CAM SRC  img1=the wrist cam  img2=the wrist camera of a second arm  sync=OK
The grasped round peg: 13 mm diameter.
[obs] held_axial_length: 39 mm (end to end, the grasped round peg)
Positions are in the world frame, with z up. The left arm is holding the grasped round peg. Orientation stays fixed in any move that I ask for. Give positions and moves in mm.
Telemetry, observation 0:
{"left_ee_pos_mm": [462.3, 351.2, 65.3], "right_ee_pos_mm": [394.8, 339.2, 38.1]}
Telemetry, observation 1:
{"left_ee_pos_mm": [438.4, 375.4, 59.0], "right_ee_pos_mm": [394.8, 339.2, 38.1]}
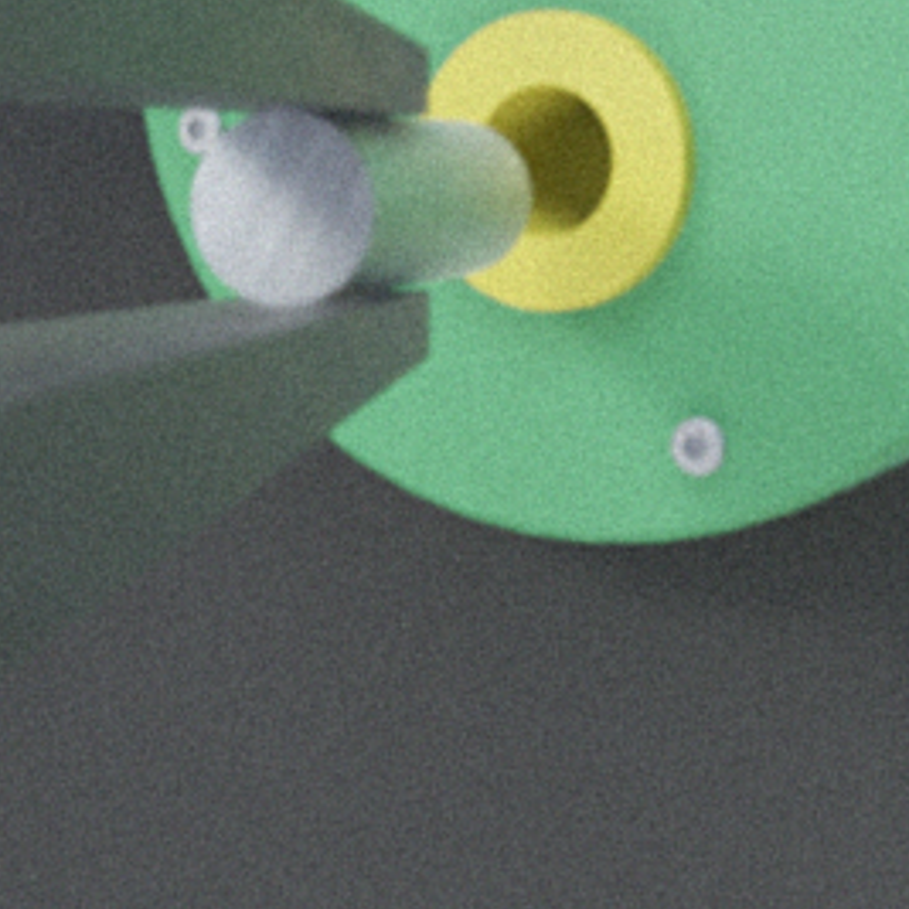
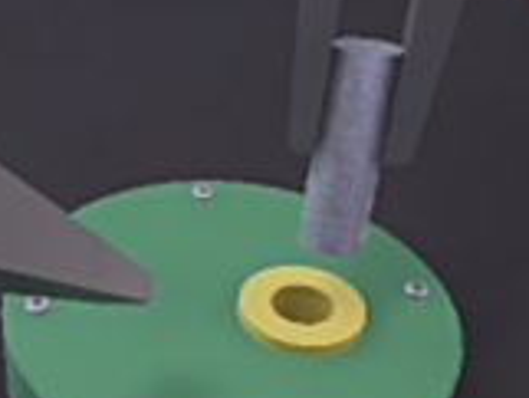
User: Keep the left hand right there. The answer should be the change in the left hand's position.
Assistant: [0.0, 0.0, 0.0]
